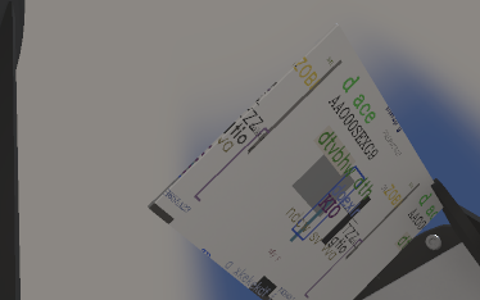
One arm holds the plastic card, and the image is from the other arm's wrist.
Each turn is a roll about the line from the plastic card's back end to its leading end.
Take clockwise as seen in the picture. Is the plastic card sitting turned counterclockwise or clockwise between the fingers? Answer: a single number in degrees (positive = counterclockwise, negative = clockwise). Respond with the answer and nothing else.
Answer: 14.8
